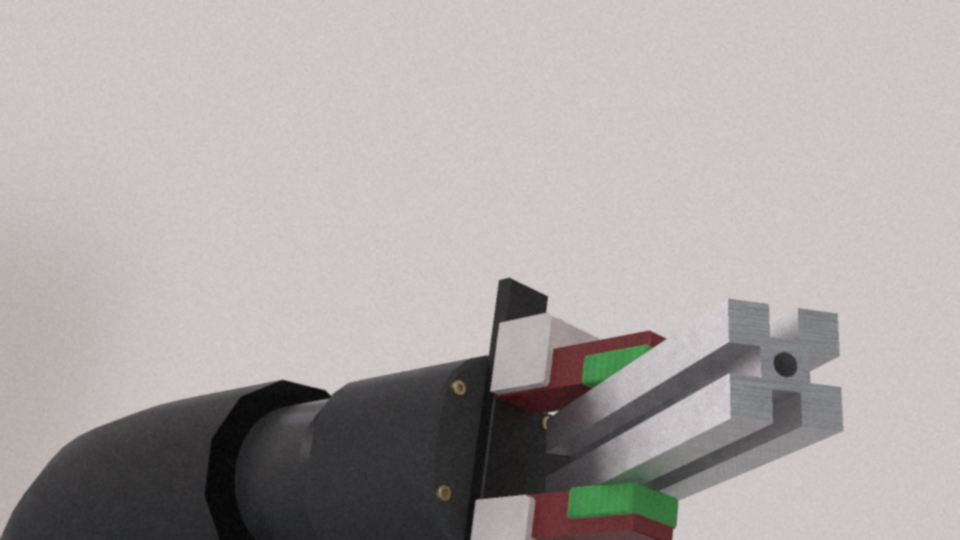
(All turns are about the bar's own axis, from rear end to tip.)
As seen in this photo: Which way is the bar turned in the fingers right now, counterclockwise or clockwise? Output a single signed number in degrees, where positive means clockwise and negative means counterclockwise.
-5.7
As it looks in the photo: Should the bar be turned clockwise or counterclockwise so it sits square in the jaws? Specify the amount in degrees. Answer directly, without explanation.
5.7° clockwise
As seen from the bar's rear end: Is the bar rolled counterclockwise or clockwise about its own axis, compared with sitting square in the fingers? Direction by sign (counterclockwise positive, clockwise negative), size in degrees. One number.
-5.7
